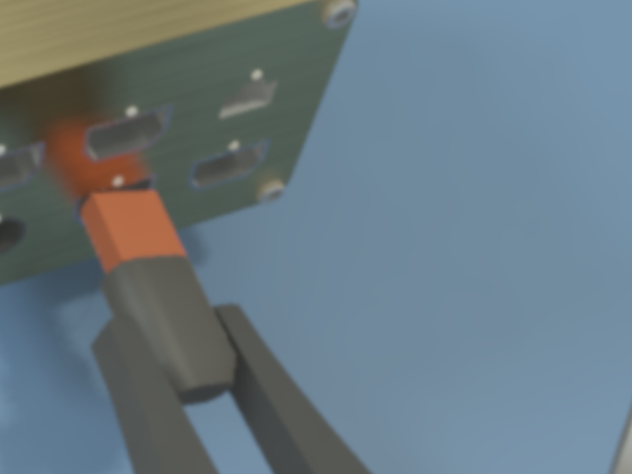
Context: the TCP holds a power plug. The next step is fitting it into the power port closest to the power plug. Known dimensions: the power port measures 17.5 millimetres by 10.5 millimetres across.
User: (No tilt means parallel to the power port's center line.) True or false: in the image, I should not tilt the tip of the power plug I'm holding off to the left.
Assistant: False
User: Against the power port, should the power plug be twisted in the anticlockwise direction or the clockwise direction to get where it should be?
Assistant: anticlockwise
